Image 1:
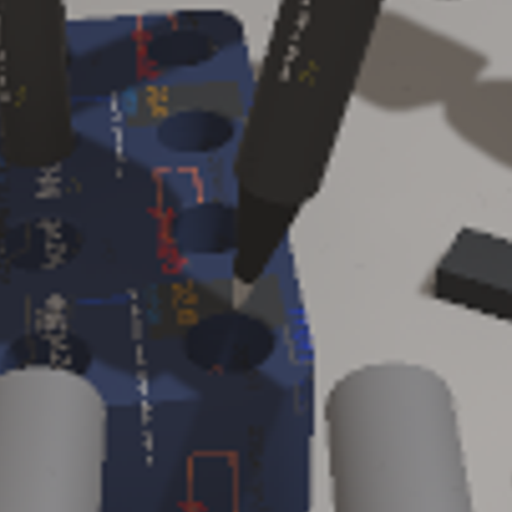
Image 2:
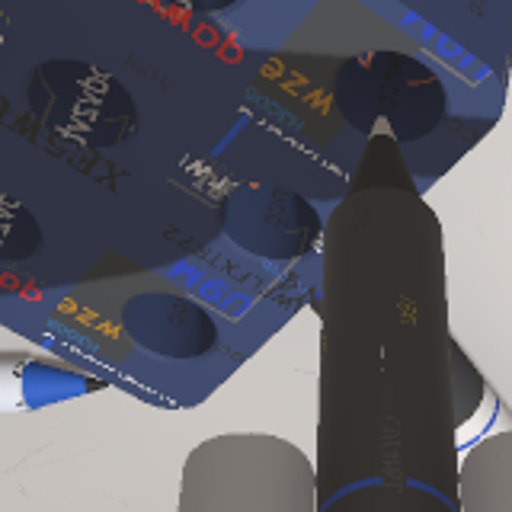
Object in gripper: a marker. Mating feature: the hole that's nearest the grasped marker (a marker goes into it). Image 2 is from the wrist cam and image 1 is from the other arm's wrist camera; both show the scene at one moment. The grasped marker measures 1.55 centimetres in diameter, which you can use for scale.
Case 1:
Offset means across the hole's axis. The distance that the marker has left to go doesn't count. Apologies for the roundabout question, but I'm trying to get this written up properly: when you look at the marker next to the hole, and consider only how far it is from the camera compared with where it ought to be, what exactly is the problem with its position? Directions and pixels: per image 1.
It's too far from the camera
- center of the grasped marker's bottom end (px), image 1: (236, 305)
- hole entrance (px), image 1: (228, 339)
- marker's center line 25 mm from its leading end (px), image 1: (269, 200)
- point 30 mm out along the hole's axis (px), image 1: (225, 212)
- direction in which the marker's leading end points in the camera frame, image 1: [-0.27, 0.67, 0.69]
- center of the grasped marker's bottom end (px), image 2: (381, 121)
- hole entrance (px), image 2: (388, 101)
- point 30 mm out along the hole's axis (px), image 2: (355, 241)
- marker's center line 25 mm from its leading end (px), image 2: (383, 215)
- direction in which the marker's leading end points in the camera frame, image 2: [-0.07, -0.68, 0.73]
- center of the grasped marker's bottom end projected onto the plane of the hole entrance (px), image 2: (389, 89)
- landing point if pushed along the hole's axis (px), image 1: (237, 334)
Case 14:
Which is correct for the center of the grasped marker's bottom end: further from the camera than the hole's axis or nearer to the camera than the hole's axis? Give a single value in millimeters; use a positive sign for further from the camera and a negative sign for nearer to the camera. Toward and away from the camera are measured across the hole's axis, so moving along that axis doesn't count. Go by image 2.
-2.1
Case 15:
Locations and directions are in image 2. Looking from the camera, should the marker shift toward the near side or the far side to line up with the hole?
Far side
